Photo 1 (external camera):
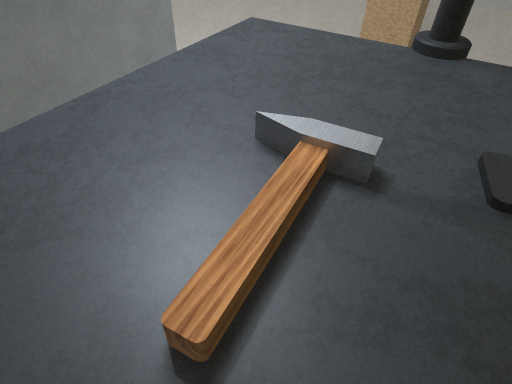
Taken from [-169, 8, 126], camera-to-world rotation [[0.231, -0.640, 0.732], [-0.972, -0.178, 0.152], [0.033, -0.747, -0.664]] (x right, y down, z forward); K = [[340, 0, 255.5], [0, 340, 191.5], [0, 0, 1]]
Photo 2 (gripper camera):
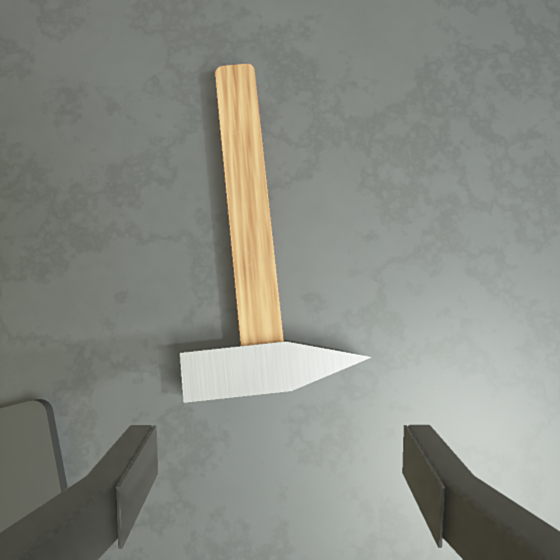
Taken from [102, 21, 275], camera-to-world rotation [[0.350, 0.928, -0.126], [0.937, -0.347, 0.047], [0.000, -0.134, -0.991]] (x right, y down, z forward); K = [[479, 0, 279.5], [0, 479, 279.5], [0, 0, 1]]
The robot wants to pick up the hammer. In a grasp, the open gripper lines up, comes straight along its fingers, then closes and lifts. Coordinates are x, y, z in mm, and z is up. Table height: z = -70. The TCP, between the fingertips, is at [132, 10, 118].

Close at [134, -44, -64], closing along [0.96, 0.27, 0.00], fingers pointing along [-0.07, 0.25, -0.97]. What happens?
A finger catches its edge, and pushes it aside.
